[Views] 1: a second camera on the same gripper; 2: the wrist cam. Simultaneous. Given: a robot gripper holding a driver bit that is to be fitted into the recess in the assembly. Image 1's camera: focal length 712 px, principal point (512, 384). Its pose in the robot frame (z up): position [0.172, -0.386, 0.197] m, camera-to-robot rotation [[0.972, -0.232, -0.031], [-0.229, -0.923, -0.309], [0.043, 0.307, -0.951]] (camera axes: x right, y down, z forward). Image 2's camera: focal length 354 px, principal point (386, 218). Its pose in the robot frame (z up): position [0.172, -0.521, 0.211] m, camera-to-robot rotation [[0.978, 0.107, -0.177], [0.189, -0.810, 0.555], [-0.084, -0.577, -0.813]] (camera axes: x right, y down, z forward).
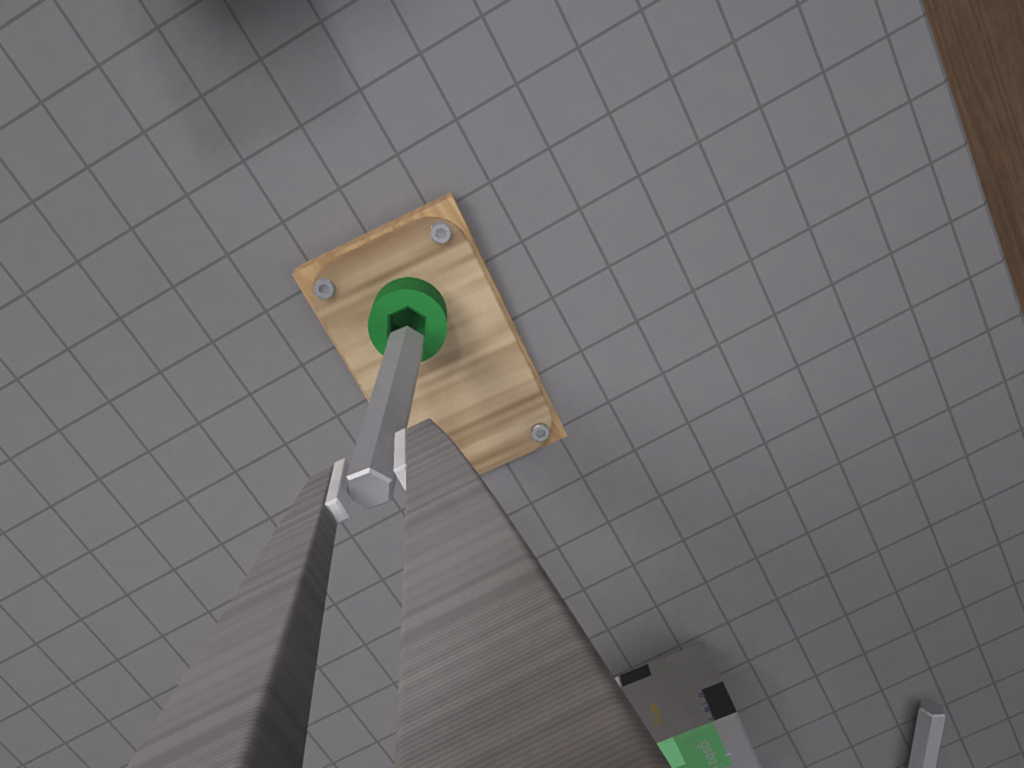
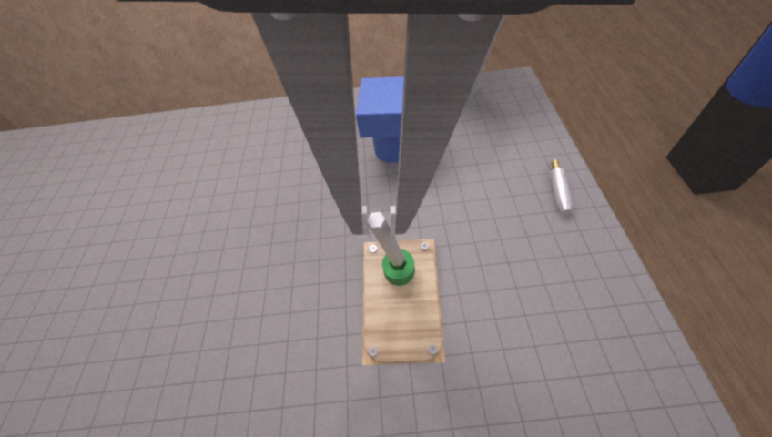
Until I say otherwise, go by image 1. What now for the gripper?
Tilt the driver bit's back end 2.6° right and 8.0° to the near side, pivoting on its leading end. Shift the driver bit 0.6 mm to the near side. Then push it straight in.
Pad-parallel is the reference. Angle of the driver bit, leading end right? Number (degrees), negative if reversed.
12.4
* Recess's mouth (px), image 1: (407, 327)
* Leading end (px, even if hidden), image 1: (407, 341)
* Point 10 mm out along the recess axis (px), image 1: (405, 340)
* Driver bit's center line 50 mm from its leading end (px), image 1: (374, 467)
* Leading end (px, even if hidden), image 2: (397, 259)
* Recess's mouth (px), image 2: (398, 263)
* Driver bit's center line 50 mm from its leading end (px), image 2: (378, 225)
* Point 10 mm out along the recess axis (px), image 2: (397, 257)
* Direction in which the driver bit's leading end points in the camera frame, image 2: [0.20, 0.41, 0.89]
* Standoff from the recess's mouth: 8.6 mm
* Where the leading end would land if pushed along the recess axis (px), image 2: (398, 264)
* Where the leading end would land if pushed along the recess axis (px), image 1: (408, 330)
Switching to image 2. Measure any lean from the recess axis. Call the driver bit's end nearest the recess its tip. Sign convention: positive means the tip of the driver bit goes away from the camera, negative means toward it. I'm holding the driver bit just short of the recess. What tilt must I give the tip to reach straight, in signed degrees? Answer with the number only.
-4.3
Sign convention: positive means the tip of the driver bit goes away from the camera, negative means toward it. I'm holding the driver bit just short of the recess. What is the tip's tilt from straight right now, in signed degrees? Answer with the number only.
4.3
